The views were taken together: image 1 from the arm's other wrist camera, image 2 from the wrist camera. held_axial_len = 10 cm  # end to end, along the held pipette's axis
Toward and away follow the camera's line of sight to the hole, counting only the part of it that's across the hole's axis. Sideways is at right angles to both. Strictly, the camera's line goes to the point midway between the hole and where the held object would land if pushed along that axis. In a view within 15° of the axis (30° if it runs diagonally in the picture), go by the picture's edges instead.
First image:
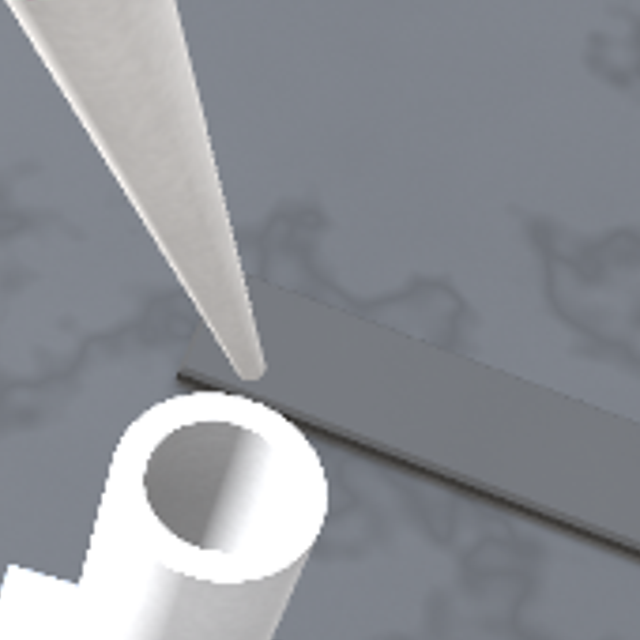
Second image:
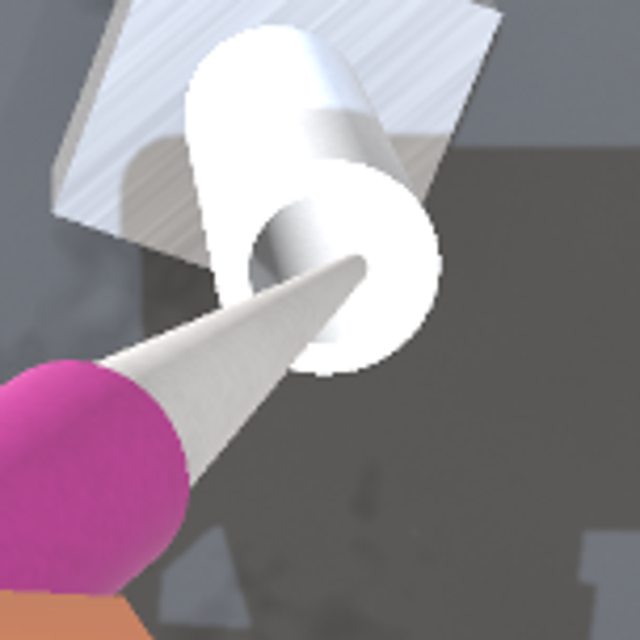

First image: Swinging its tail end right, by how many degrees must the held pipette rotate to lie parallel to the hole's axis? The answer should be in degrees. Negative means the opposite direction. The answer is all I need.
23
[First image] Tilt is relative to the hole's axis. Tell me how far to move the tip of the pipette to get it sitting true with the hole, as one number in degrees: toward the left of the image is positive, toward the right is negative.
23°
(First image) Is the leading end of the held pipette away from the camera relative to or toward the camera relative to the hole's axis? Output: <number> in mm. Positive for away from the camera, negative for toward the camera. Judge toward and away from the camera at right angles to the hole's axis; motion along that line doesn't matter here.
3
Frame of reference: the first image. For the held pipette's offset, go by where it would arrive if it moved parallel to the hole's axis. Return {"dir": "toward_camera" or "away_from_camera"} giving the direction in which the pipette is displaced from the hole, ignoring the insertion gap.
{"dir": "away_from_camera"}
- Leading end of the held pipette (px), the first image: x=251, y=369
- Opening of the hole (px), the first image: x=219, y=485
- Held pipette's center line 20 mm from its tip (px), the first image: x=182, y=204
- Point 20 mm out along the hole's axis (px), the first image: x=272, y=335
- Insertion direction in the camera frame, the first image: [-0.10, 0.44, 0.89]
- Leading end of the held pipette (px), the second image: x=355, y=266
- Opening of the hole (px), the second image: x=327, y=268
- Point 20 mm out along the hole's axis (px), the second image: x=356, y=354
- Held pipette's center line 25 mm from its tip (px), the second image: x=229, y=360
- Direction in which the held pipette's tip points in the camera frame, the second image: [0.41, -0.22, 0.88]
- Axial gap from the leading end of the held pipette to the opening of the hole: 11 mm
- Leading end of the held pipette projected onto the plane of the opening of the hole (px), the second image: x=339, y=225
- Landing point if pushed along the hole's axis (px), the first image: x=224, y=447
